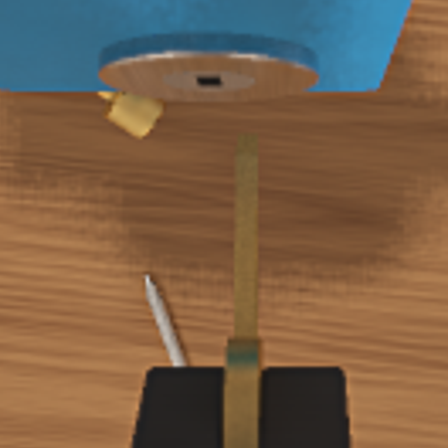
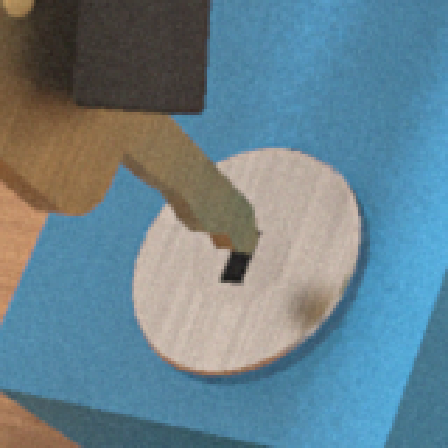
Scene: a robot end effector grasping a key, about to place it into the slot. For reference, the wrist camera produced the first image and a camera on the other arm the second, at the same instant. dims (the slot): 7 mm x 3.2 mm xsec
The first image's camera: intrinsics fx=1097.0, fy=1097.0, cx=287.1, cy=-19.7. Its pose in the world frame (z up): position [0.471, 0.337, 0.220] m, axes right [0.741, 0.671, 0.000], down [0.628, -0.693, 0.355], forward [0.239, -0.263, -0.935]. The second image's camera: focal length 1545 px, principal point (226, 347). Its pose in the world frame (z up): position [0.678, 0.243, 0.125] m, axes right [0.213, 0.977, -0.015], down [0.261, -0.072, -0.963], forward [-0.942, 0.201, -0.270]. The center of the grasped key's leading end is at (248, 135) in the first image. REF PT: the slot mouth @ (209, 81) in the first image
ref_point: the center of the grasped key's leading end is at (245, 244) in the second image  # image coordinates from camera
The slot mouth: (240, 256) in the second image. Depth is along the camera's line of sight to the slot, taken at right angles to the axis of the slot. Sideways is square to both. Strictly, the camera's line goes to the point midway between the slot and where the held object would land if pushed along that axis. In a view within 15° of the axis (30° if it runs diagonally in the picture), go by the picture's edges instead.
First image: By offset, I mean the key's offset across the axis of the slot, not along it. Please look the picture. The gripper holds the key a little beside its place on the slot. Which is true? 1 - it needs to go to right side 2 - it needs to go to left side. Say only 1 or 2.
2
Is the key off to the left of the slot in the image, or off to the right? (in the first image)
It's off to the right.
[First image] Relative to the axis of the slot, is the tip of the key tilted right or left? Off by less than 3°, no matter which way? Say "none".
none
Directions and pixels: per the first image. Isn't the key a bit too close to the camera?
No
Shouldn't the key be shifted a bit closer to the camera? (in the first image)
Yes
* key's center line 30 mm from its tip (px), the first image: (245, 372)
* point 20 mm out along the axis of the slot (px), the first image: (205, 232)
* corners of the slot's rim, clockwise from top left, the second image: (239, 228), (262, 231), (241, 285), (218, 281)
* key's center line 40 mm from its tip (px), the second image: (41, 33)
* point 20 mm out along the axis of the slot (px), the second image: (153, 168)
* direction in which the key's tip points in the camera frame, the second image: [0.47, 0.42, 0.78]
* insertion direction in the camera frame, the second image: [0.47, 0.42, 0.78]
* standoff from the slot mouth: 7 mm
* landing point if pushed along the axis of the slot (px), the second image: (273, 273)
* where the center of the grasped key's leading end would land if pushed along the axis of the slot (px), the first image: (248, 83)
